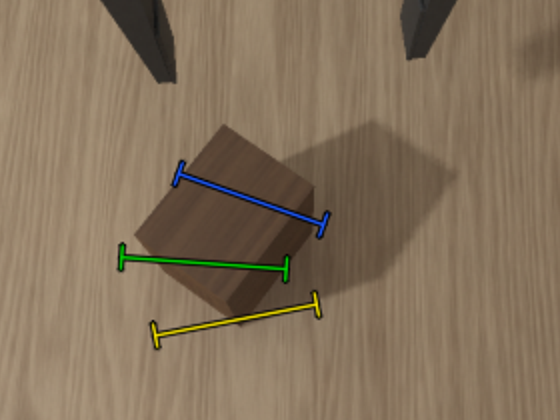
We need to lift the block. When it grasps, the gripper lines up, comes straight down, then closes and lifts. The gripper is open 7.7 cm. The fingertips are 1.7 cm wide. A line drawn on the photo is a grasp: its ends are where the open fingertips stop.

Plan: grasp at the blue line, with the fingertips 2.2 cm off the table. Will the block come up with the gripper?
Yes.
